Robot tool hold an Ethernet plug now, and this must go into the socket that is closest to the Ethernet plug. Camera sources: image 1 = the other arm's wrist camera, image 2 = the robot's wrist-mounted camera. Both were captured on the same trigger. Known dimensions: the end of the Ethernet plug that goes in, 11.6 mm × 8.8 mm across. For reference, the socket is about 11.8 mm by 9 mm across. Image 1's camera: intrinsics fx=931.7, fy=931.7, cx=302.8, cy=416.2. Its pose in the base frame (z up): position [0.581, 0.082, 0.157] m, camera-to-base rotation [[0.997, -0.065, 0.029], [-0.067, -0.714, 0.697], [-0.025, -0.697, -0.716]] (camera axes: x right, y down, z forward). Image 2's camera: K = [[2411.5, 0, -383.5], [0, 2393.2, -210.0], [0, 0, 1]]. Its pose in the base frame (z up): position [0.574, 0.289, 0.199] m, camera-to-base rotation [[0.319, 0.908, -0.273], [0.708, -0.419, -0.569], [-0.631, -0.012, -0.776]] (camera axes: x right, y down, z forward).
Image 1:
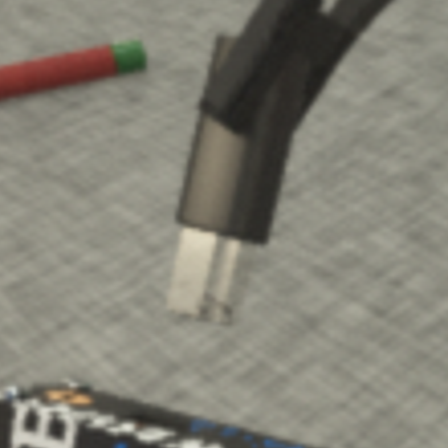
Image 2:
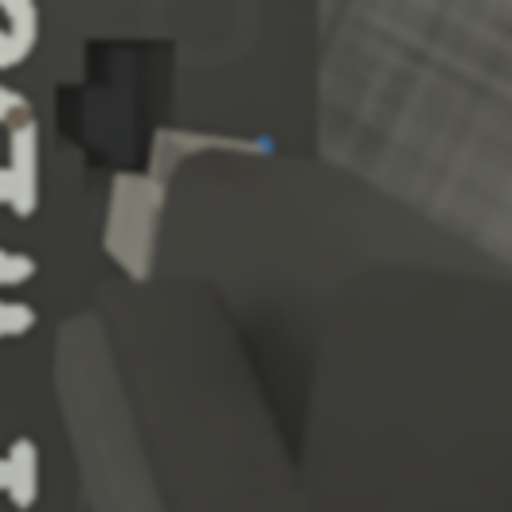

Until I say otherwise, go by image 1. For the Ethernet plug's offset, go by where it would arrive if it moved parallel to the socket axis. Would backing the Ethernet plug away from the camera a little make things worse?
No
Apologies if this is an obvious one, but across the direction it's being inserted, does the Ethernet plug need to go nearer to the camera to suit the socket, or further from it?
further
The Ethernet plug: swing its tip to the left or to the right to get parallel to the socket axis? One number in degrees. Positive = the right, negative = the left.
2
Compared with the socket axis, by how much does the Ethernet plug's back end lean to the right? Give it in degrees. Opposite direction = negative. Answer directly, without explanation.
2
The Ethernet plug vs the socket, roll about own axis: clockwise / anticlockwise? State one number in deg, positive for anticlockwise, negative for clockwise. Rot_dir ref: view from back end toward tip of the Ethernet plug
-9
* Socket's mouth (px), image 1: [160, 421]
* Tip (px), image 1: [202, 318]
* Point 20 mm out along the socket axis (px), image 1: [179, 314]
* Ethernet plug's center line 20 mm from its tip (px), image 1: [227, 207]
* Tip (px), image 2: [191, 221]
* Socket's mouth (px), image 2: [130, 117]
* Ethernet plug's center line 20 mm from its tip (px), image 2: [277, 291]
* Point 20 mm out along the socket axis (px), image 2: [191, 154]
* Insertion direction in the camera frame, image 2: [0.01, 0.01, 1.00]
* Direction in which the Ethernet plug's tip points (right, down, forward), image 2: [-0.01, -0.02, 1.00]
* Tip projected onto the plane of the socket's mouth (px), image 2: [129, 176]
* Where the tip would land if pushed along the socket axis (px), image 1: [181, 427]
